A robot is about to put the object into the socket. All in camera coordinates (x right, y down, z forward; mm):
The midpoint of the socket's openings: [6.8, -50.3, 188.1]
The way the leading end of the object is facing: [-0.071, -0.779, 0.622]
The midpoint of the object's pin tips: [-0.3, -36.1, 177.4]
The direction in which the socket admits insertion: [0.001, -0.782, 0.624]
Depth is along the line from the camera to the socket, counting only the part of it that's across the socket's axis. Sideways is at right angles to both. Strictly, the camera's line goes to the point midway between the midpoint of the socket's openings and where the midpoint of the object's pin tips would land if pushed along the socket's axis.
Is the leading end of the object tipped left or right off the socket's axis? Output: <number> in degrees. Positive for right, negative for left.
-4.1
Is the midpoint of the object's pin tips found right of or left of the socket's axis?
left
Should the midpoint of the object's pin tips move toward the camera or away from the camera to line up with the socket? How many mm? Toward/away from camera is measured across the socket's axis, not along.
0.3 mm toward
